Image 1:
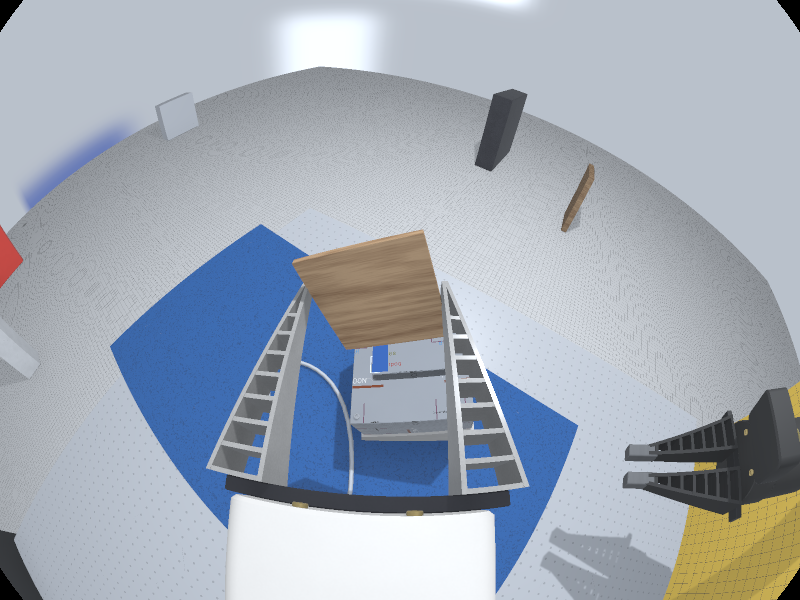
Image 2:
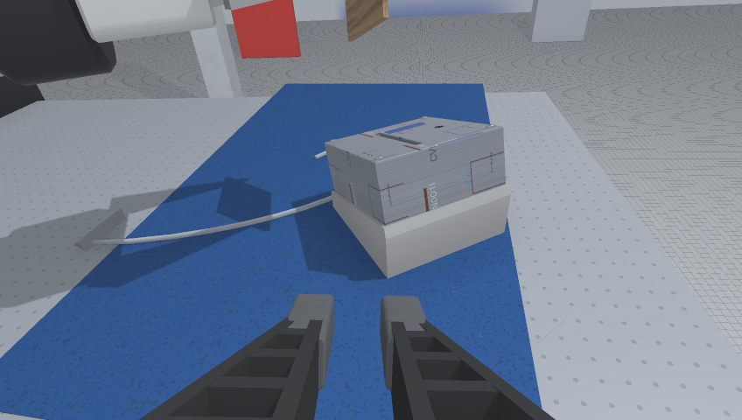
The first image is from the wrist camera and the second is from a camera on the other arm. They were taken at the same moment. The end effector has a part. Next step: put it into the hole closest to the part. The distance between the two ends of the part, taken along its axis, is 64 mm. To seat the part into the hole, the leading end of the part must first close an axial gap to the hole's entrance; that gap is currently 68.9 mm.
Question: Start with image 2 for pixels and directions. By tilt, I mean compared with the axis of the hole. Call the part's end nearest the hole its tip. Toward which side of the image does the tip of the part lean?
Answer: Left

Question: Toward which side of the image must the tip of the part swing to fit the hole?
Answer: Right

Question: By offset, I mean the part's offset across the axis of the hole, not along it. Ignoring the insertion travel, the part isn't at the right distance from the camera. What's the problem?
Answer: It's too close to the camera.

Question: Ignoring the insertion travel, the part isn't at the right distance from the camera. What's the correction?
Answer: Move it farther from the camera.

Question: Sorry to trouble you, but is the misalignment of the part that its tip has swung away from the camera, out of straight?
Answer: No

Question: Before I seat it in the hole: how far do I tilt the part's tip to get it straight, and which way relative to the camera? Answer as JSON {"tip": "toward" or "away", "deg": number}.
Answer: {"tip": "away", "deg": 10}
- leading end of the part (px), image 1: [395, 341]
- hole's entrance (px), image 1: [412, 374]
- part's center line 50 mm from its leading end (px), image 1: [364, 271]
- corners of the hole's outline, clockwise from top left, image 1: [373, 374], [451, 368], [452, 374], [372, 380]
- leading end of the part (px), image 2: [366, 31]
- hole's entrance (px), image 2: [396, 138]
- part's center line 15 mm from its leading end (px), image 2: [364, 4]
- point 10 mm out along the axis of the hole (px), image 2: [394, 123]
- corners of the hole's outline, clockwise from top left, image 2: [374, 134], [380, 132], [423, 142], [416, 144]
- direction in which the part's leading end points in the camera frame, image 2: [0.07, 0.98, 0.21]
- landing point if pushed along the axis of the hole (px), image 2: [383, 141]
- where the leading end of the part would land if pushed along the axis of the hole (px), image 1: [411, 386]

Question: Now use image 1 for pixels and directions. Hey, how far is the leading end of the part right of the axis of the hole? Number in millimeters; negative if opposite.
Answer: -3
